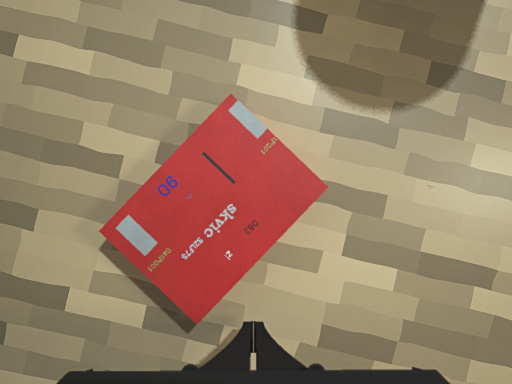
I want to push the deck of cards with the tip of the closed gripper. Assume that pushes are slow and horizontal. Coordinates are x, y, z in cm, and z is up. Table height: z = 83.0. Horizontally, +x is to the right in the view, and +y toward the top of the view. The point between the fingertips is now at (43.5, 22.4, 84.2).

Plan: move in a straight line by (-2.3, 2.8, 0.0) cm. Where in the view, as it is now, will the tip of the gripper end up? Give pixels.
(202, 266)

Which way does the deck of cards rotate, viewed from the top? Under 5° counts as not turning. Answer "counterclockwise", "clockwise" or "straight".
clockwise

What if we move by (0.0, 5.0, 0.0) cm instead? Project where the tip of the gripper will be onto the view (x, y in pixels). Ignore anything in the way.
(253, 216)

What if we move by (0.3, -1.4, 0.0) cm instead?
(260, 359)
